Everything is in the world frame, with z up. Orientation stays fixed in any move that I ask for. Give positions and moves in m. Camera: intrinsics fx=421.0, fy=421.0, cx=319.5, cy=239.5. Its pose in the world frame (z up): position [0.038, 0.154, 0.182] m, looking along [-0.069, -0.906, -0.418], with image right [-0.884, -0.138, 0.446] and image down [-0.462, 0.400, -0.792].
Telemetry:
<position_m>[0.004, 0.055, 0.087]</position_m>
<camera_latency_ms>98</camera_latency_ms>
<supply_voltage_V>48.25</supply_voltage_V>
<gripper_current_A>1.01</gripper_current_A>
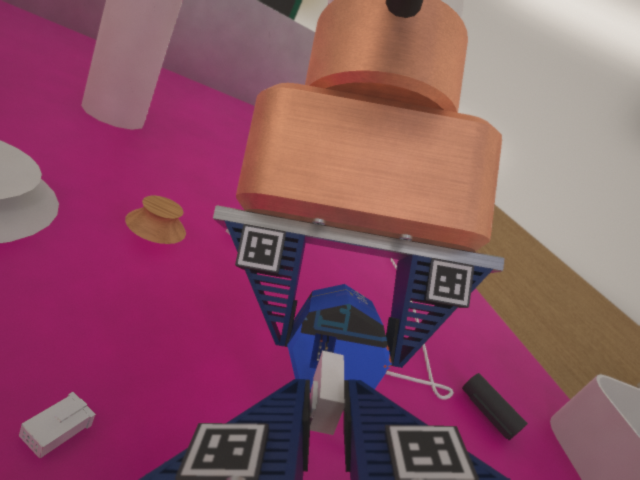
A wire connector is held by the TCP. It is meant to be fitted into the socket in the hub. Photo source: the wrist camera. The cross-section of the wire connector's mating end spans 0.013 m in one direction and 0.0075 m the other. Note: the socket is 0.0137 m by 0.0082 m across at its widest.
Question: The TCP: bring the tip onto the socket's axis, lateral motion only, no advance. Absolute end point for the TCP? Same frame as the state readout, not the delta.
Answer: [0.006, 0.055, 0.086]
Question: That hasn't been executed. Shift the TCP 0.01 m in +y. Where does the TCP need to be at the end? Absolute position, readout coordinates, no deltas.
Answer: [0.004, 0.065, 0.087]
